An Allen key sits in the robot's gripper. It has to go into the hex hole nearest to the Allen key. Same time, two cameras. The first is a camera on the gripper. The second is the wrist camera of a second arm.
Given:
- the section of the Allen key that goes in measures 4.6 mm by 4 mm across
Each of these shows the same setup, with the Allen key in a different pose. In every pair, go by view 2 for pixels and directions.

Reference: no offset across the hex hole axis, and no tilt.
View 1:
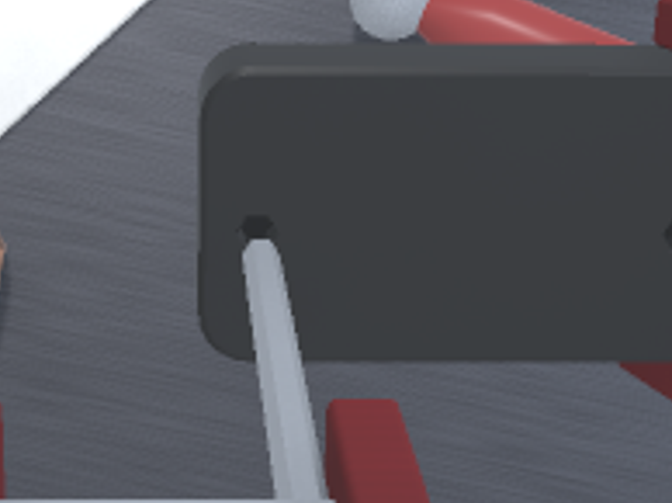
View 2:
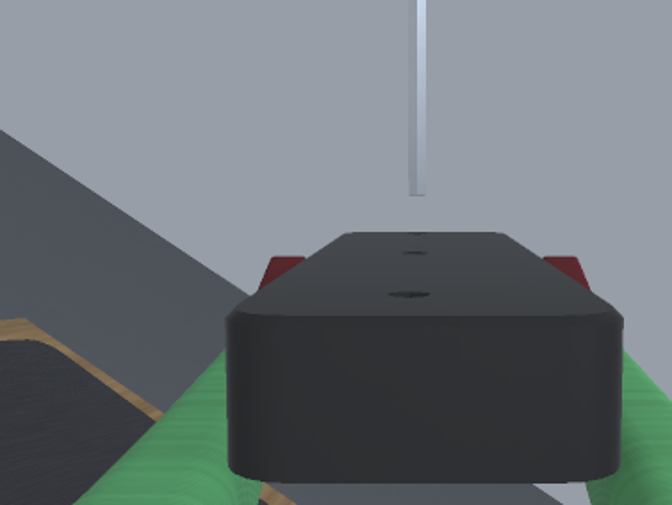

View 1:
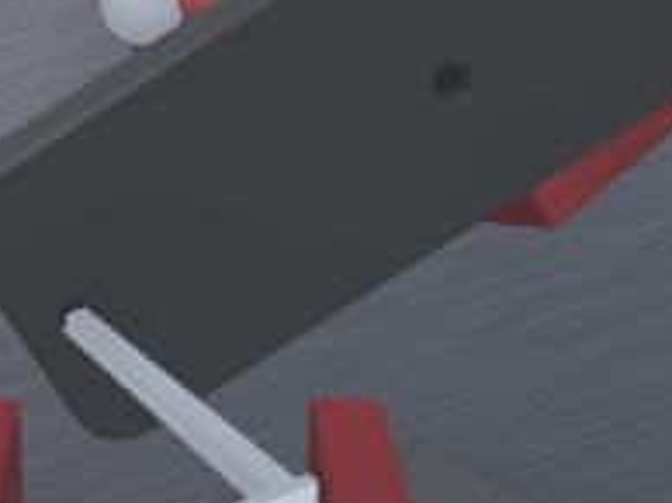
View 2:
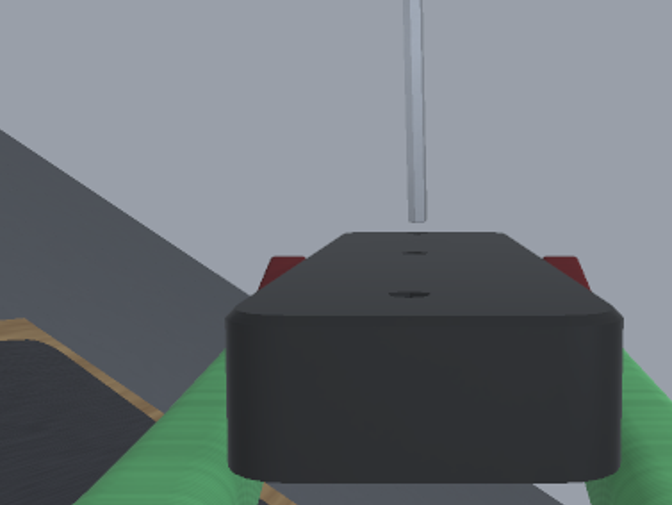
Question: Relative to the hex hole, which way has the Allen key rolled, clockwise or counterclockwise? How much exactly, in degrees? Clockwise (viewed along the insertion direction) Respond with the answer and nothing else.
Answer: clockwise, 14 degrees

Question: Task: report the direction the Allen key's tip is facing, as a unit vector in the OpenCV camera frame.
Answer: [0.02, 0.97, 0.25]

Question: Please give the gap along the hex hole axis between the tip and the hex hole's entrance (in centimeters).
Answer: 0.29 cm

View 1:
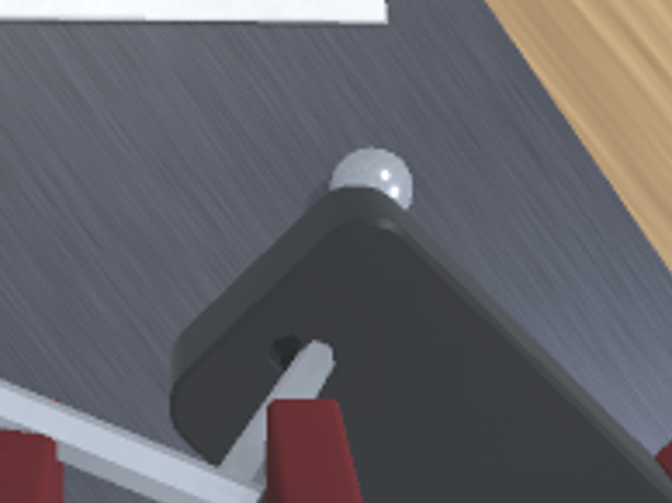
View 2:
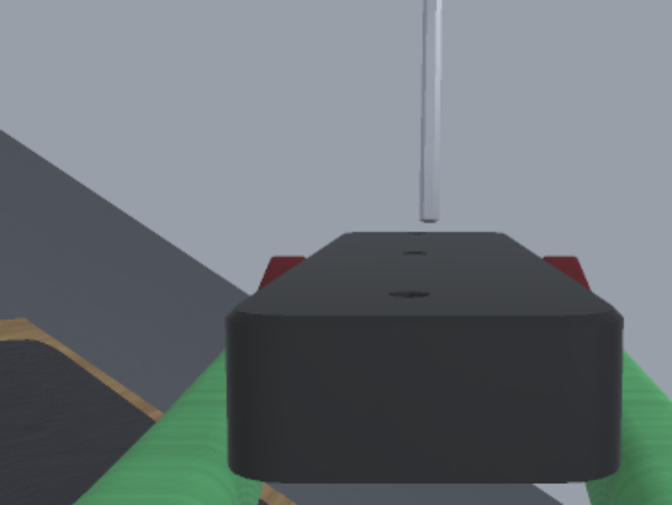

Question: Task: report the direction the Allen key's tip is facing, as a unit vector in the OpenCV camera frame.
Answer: [-0.02, 0.98, -0.19]

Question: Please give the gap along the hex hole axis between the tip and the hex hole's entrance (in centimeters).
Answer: 0.30 cm

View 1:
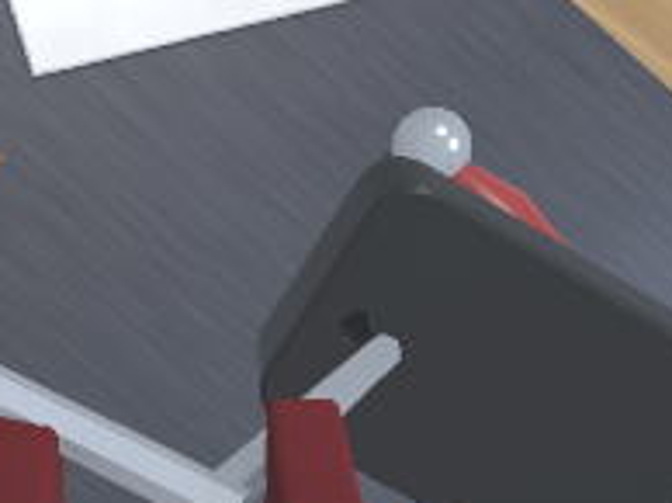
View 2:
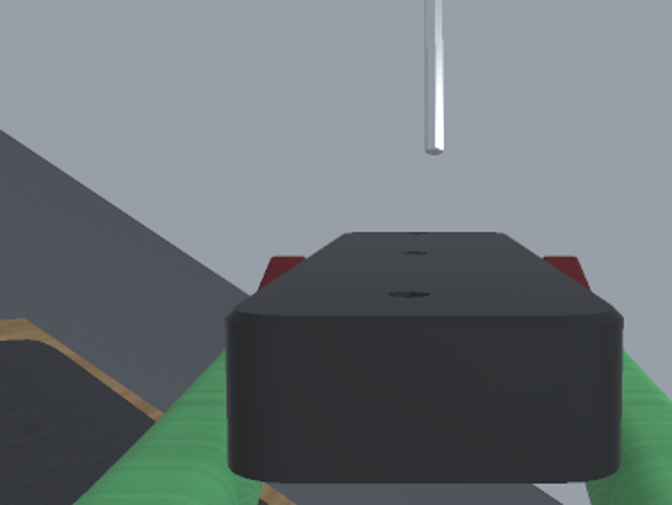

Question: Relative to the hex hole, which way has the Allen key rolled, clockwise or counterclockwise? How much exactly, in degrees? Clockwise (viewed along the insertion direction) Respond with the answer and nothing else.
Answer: counterclockwise, 10 degrees

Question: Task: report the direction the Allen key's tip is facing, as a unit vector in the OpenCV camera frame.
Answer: [0.00, 0.96, -0.27]

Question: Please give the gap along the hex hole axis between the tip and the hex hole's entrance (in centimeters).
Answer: 1.93 cm
